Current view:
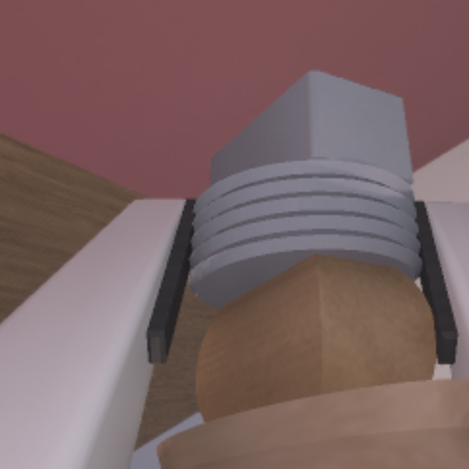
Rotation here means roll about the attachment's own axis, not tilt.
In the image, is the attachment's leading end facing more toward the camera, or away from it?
away
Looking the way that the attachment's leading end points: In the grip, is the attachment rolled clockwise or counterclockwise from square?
clockwise
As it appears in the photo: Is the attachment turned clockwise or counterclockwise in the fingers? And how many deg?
32° clockwise
